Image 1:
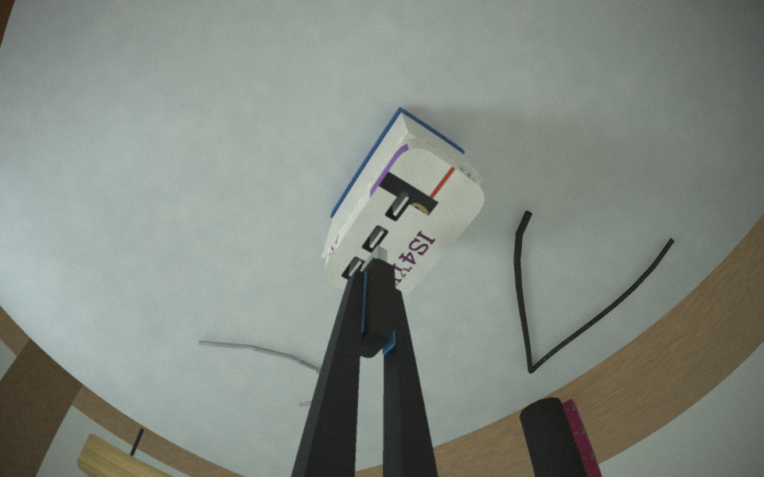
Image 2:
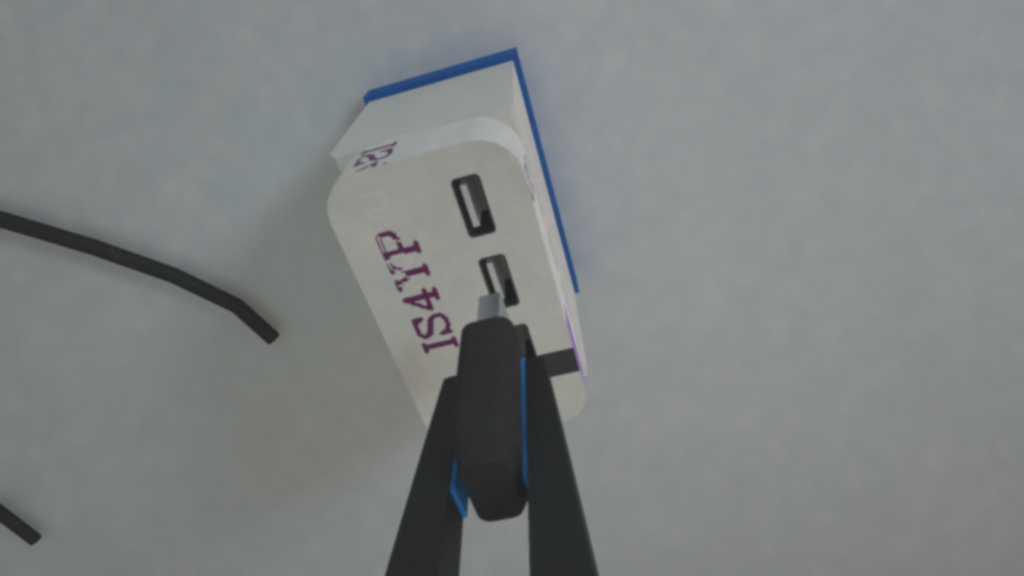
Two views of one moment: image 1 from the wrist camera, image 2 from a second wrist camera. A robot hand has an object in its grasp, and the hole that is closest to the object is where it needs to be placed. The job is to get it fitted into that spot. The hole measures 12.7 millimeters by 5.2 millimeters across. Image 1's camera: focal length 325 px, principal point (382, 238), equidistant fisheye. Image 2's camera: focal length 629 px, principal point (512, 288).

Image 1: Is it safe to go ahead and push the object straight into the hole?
Yes. It's lined up and straight, so push it straight in.

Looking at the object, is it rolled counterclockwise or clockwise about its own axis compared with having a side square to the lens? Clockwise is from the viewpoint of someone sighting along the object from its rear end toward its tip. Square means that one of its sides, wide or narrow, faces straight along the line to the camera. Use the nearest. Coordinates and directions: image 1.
Clockwise

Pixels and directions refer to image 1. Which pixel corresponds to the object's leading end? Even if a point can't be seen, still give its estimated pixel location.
(374, 258)

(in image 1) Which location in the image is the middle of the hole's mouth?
(374, 239)

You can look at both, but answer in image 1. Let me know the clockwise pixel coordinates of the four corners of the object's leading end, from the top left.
(377, 244), (387, 250), (371, 271), (361, 266)

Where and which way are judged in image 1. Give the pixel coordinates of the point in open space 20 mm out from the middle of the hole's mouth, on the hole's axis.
(373, 266)

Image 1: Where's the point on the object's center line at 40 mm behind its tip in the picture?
(371, 334)

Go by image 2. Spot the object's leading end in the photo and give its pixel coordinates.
(497, 318)

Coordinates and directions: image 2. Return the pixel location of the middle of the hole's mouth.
(499, 282)

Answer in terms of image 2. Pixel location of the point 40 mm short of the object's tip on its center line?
(493, 469)

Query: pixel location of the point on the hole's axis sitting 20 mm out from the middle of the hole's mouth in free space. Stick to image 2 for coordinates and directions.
(497, 334)

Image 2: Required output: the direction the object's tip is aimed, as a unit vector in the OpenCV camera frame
[0.00, -0.51, 0.86]

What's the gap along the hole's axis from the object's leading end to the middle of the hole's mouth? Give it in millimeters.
14.2 mm

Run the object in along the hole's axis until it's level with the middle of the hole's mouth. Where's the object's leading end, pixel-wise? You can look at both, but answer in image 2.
(499, 282)

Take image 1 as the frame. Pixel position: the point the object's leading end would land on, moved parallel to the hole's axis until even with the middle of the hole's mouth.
(375, 239)
